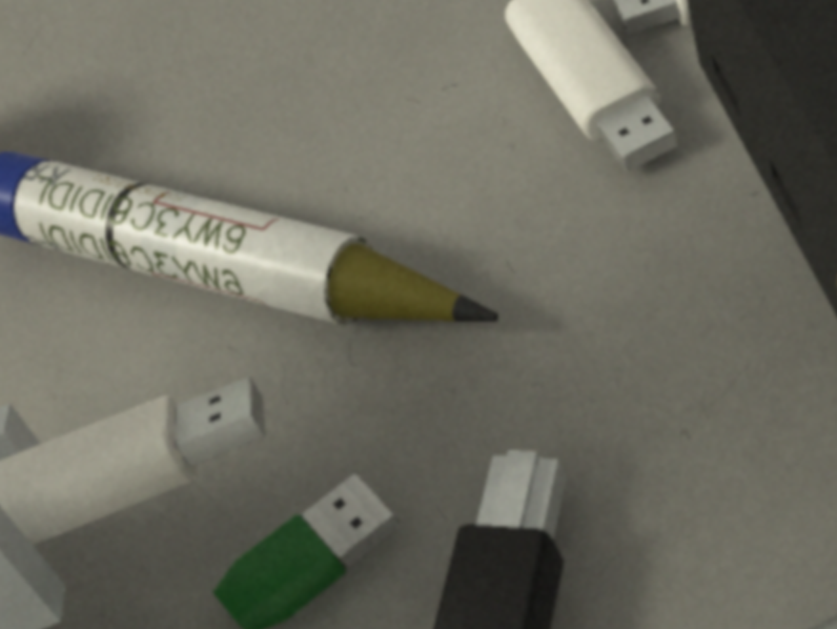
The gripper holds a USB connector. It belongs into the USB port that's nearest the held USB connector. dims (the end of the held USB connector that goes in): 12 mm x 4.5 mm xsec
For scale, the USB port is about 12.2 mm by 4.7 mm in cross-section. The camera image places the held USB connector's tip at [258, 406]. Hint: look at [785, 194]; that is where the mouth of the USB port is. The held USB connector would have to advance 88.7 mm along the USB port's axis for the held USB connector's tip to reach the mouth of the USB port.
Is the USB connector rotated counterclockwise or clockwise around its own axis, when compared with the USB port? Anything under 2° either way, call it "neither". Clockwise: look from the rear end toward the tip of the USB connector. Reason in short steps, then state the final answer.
Across its tip, its midline runs from [250, 394] to [265, 417]
Matched to the USB port, that would run from [251, 398] to [264, 413]
So it's rolled about 23° counterclockwise
=> Counterclockwise
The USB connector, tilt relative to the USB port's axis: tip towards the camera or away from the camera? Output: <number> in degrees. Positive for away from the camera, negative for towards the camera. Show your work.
Tip at [258, 406]
30 mm back along its center line: [66, 482]
If it were straight, that would be at [65, 480]
The difference has a component of 0.0 px towards the camera
At about 2.36 px/mm, that's 0.0 / 2.36 = 0.0 mm
Its rear end leans asin(0.0 / 30) = 0° that way
=> 0
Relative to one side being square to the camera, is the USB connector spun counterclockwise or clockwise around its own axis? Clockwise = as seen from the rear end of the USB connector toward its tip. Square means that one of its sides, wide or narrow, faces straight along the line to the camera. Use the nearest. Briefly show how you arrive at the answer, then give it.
Across its tip, its midline runs from [250, 394] to [265, 417]
Square to the camera, that would run from [251, 392] to [264, 419]
So it's rolled about 28° clockwise
=> Clockwise
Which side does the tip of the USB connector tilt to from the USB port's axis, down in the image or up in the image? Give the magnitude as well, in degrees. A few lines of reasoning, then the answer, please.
Tip at [258, 406]
30 mm back along its center line: [66, 482]
If it were straight, that would be at [65, 480]
The difference has a component of 1.9 px down in the image
At about 6.82 px/mm, that's 1.9 / 6.82 = 0.3 mm
Its rear end leans asin(0.3 / 30) = 1° that way, so its tip points up in the image
=> Up, 1°
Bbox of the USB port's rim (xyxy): [769, 158, 801, 230]
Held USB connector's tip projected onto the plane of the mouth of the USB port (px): [789, 200]
